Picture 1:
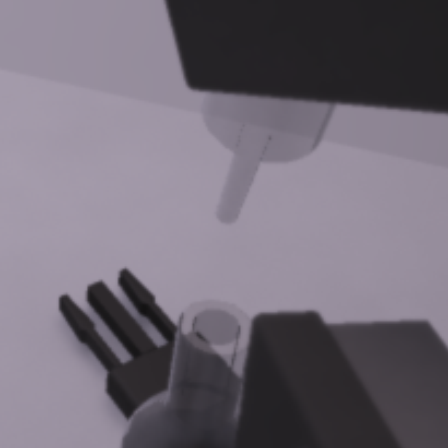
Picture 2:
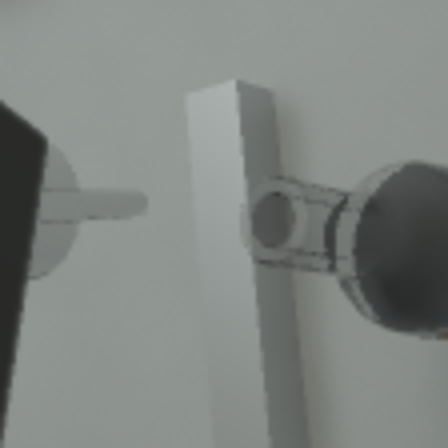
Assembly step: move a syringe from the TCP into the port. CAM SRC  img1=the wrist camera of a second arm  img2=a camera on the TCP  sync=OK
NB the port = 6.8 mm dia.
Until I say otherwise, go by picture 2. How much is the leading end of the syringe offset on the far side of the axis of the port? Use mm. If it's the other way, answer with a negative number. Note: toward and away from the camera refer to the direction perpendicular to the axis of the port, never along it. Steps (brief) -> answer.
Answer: Picture 2: tip at (138, 203), port at (273, 220)
Picture 1: tip at (226, 215), port at (216, 326)
Let g be the gap along the axis, d the offset away from picture 2's camera, and s the offset downward in picture 2
s ≈ 1.0 mm
In picture 2 it looks 15.4 mm out along the axis: 0.59 g + 0.81 d = 15.4
In picture 1 it looks 14.5 mm out along the axis: 0.65 g - 0.15 d - 0.74 s = 14.5
Solving: g = 23.8 mm, d = 1.7 mm
=> 1.7
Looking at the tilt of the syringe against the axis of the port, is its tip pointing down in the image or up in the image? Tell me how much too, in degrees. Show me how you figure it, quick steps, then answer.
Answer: Tip at (138, 203)
10 mm back along its center line: (82, 205)
If it were straight, that would be at (78, 192)
The difference has a component of 11.9 px down in the image
At about 9.46 px/mm, that's 11.9 / 9.46 = 1.3 mm
Its rear end leans asin(1.3 / 10) = 7° that way, so its tip points up in the image
=> up, 7°
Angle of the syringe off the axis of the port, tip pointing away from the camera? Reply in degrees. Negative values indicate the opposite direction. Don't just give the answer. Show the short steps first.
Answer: If it were straight, the syringe would be seen about 41° from end-on
It's seen about 37° from end-on
Its rear end leans 41 - 37 = 4° closer to the camera, so its tip points farther from the camera
=> 4
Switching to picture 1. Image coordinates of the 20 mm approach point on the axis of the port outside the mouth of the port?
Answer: (234, 230)
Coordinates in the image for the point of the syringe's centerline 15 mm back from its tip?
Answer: (253, 140)
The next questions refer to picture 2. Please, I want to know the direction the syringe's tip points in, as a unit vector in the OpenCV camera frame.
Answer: [0.56, 0.16, 0.82]
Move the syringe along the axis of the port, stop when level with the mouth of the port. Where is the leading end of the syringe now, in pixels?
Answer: (261, 226)
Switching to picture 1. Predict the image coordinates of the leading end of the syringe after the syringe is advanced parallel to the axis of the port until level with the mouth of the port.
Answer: (205, 331)
